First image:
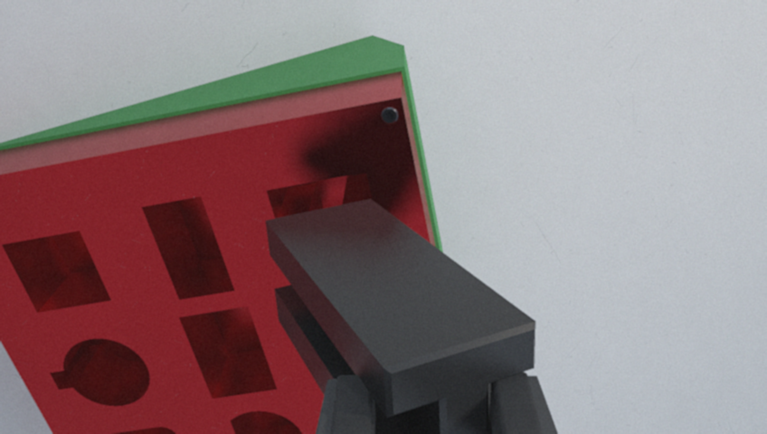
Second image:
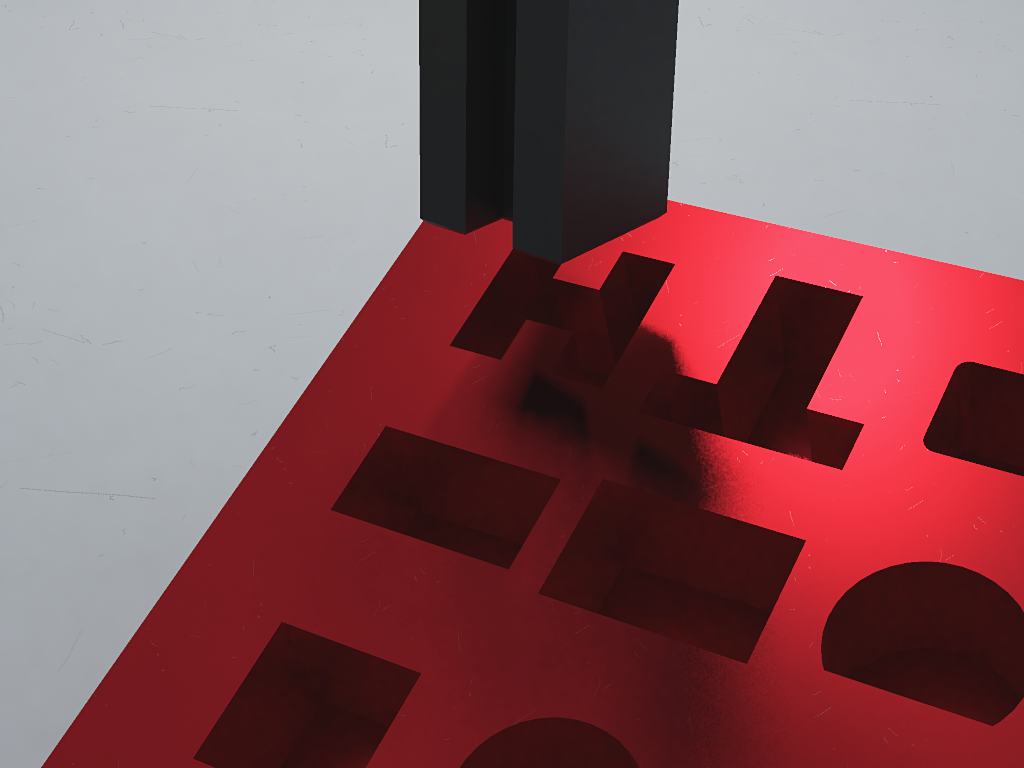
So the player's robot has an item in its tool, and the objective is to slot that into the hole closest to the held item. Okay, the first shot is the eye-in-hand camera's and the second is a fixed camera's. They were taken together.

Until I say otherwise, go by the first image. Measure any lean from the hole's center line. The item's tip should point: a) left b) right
b

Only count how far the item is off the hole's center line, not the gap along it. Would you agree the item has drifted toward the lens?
Yes

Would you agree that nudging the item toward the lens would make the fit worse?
Yes

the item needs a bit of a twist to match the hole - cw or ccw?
ccw

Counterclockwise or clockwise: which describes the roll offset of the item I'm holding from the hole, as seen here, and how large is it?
Clockwise, 9°.

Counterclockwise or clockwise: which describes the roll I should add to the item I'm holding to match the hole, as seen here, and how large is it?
Counterclockwise, 9°.

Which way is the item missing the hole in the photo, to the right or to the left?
It's missing it to the right.

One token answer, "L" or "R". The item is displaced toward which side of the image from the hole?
R

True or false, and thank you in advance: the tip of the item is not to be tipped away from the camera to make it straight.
True
